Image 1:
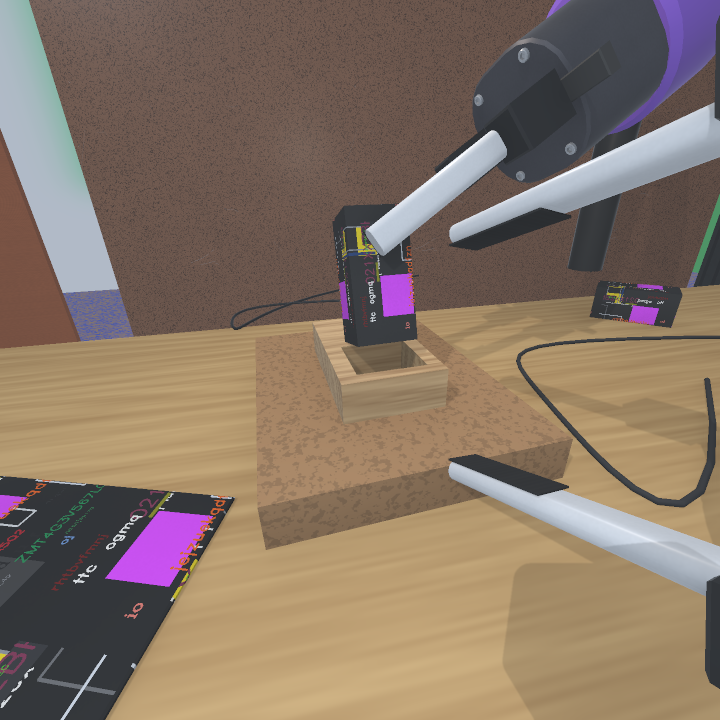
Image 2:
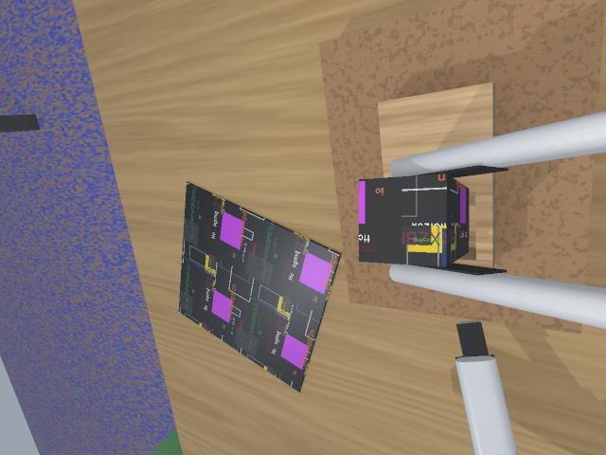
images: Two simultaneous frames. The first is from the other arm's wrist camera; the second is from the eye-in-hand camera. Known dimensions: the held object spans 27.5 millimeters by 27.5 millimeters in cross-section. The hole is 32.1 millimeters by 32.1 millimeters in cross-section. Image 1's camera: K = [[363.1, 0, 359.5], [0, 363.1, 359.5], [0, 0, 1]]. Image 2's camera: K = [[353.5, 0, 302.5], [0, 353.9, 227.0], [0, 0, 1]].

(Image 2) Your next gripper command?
Tilt the held object's tail end 3° right and 16° down in the image, pivoting on its tip. Shift the held object 4.5 mm down in the image. Then guide it straight in.
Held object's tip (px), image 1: [379, 340]
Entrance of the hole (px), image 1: [381, 355]
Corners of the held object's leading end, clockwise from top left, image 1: [344, 341], [396, 335], [417, 339], [358, 347]
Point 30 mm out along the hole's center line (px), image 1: [381, 292]
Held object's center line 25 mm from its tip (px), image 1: [374, 287]
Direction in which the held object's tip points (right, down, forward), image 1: [0.10, 0.98, 0.16]
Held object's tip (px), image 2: [435, 220]
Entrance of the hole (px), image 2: [437, 226]
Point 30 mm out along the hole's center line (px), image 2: [423, 248]
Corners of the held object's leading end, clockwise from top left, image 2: [405, 191], [469, 188], [468, 252], [405, 249]
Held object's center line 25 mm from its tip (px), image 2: [423, 220]
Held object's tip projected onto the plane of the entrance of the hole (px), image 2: [438, 217]
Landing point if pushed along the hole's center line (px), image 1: [379, 351]
